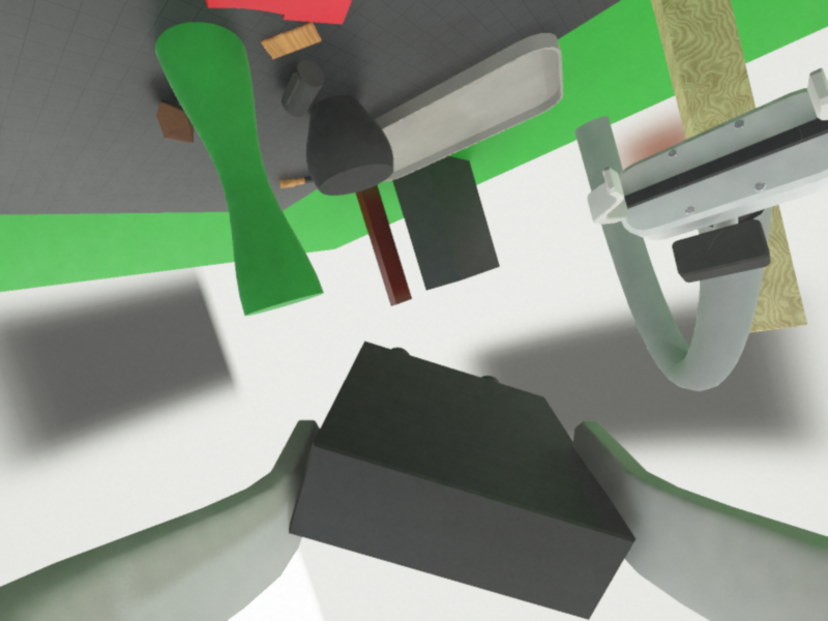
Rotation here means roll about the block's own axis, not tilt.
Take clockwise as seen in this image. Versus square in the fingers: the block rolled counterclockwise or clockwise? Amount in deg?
Clockwise, 16.5°
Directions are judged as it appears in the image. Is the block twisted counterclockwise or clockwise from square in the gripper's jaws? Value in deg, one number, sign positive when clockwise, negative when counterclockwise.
16.5
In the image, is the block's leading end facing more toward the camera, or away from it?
Away
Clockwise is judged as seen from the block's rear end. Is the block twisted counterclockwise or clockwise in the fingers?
Clockwise
